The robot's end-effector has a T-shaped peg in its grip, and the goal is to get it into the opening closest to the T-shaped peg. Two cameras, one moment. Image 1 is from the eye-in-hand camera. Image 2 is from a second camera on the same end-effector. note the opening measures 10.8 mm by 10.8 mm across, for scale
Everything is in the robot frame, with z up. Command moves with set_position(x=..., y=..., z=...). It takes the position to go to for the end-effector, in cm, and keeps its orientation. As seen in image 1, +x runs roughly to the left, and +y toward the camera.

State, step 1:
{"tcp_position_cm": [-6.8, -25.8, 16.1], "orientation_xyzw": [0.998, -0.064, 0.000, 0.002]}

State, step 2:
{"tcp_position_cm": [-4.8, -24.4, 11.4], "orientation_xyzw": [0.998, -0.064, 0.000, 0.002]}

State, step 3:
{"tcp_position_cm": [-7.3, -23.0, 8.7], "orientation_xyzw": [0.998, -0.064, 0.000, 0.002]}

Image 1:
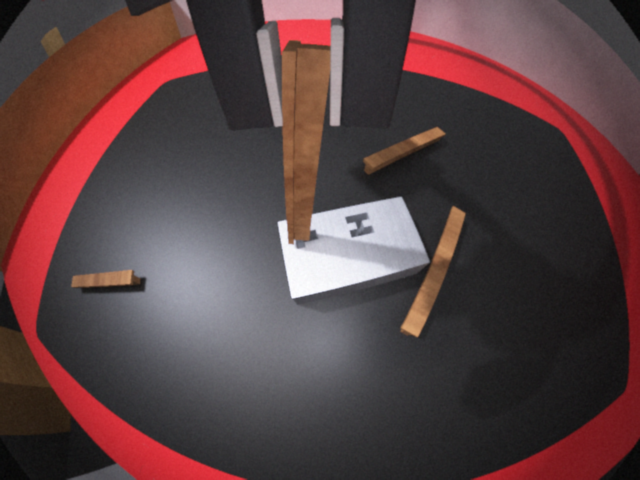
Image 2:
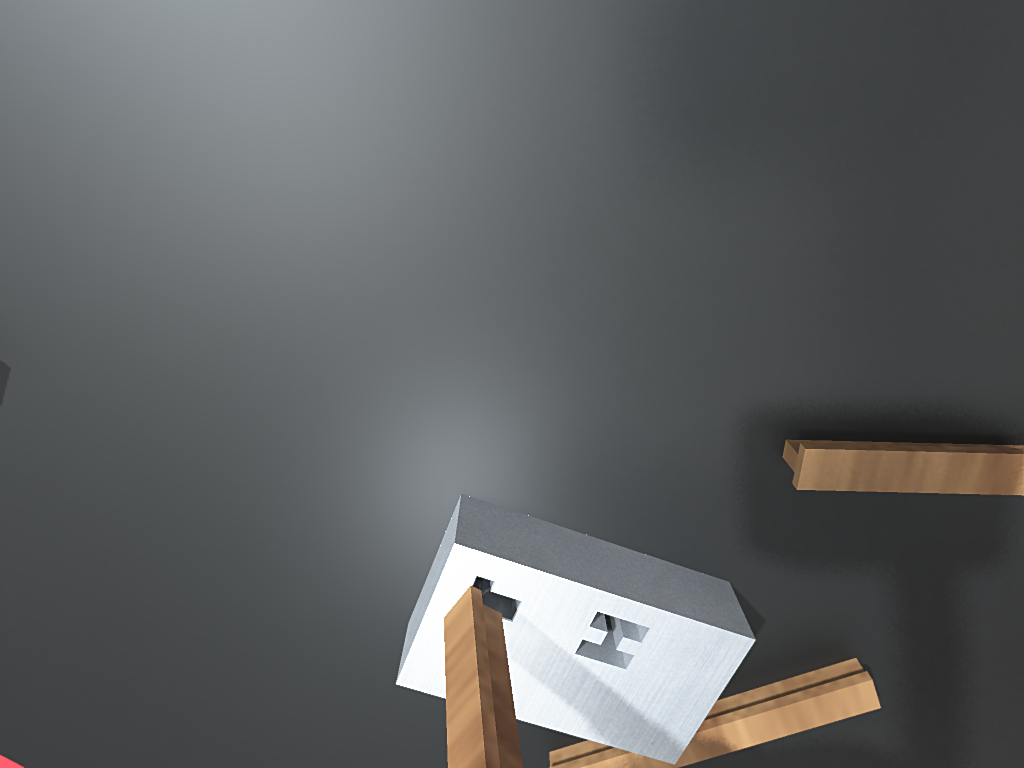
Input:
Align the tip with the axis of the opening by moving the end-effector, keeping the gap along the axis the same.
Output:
set_position(x=-7.6, y=-23.1, z=8.7)
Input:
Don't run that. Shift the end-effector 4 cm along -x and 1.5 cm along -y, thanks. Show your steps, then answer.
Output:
Now at [-7.3, -23.0, 8.7]
Move by [-4.0, -1.5, 0.0]
x: -7.3 - 4.0 = -11.3
y: -23.0 - 1.5 = -24.5
z: 8.7 + 0.0 = 8.7
Final answer: set_position(x=-11.3, y=-24.5, z=8.7)
